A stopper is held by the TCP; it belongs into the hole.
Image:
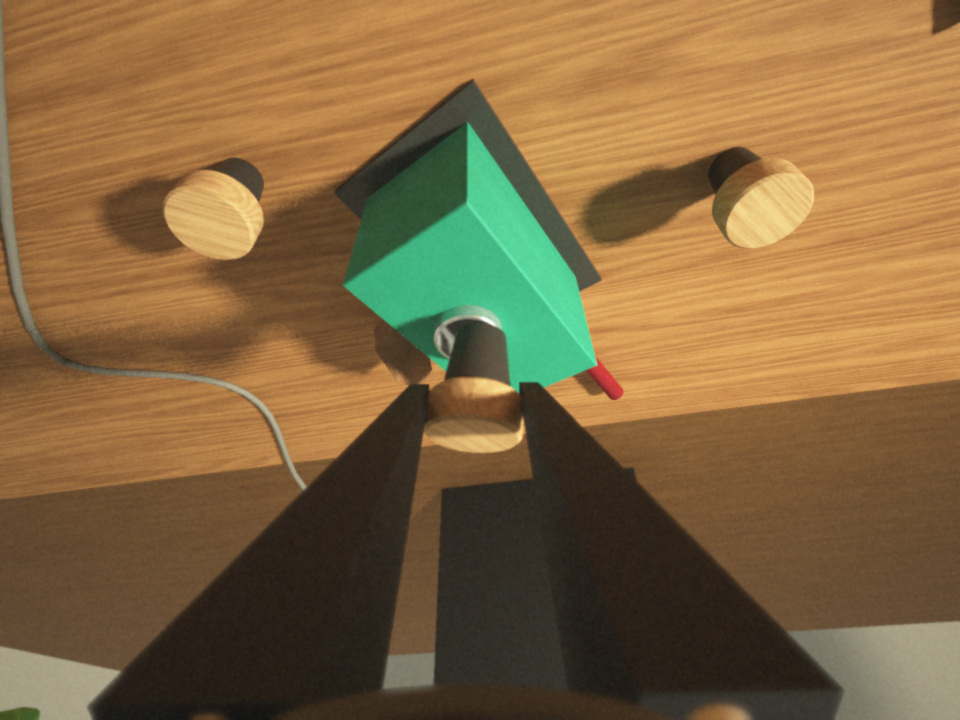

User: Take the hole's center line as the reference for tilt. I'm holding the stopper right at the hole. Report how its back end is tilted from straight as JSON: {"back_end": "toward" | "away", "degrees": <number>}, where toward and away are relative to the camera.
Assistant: {"back_end": "away", "degrees": 12}
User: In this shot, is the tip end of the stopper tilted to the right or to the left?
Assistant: It's tilted to the right.
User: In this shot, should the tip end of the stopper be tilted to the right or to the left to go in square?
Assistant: It should be tilted to the left.
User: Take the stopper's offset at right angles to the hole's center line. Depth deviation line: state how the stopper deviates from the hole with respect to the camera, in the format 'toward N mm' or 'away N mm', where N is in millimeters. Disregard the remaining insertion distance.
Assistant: toward 7 mm
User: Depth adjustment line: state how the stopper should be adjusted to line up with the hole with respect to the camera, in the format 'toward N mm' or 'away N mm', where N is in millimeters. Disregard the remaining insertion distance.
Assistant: away 7 mm
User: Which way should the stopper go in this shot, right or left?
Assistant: It should go left.
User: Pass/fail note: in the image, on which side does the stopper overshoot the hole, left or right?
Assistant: Right
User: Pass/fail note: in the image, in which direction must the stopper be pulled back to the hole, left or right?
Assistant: Left
